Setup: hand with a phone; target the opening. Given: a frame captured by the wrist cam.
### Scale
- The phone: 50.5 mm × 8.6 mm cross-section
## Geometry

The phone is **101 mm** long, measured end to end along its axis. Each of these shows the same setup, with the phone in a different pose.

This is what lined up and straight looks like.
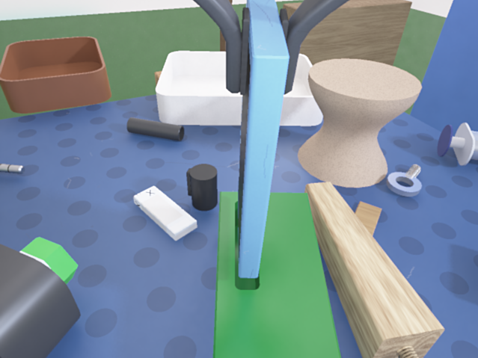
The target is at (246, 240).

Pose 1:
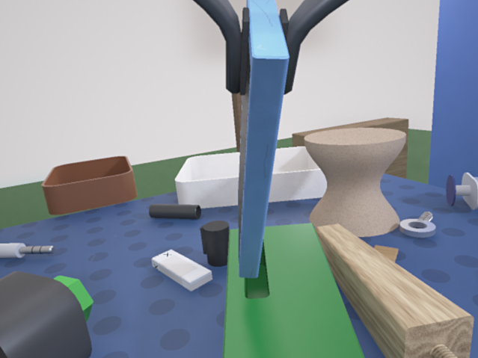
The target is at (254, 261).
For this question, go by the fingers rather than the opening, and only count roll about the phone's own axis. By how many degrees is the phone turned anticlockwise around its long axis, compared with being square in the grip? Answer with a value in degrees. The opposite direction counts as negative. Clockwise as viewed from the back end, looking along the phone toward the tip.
0.0

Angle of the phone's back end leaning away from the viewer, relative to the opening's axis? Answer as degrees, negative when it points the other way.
-22.3

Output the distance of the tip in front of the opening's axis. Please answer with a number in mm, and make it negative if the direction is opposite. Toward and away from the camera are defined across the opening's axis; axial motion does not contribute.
1.7

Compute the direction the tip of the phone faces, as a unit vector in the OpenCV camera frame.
[-0.03, 0.71, 0.71]

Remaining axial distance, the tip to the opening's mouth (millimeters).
19.6 mm

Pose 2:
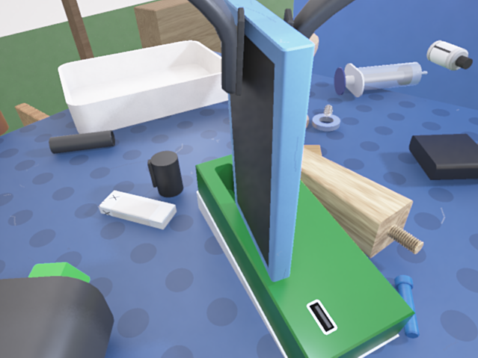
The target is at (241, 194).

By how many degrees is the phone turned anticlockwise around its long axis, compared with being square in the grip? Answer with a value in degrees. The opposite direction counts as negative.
18.4

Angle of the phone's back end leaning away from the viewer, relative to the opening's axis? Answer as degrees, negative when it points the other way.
1.3

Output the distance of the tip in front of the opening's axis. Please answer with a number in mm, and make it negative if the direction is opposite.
29.0

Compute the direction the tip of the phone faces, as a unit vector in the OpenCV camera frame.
[0.04, 0.73, 0.68]

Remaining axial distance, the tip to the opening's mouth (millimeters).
2.4 mm

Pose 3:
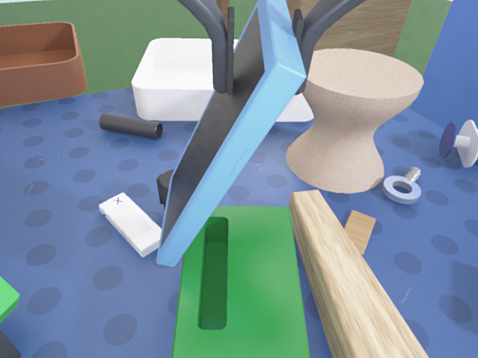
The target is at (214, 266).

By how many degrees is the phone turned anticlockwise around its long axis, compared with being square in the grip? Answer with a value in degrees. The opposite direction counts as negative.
0.1

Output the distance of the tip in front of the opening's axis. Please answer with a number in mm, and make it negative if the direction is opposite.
-27.8

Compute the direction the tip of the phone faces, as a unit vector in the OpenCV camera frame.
[-0.44, 0.62, 0.66]

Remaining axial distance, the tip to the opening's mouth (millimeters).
1.9 mm
